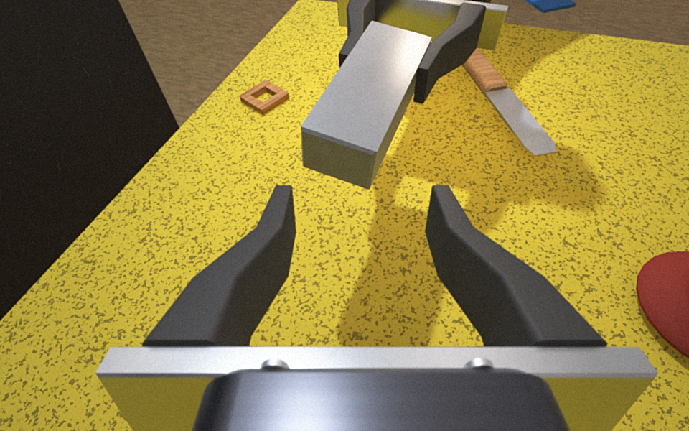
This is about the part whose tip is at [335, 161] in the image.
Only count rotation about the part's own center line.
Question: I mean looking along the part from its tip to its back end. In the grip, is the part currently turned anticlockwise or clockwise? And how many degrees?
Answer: clockwise, 6.9 degrees
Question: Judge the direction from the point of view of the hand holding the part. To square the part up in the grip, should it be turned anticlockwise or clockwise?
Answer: clockwise
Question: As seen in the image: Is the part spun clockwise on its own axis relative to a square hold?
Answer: yes
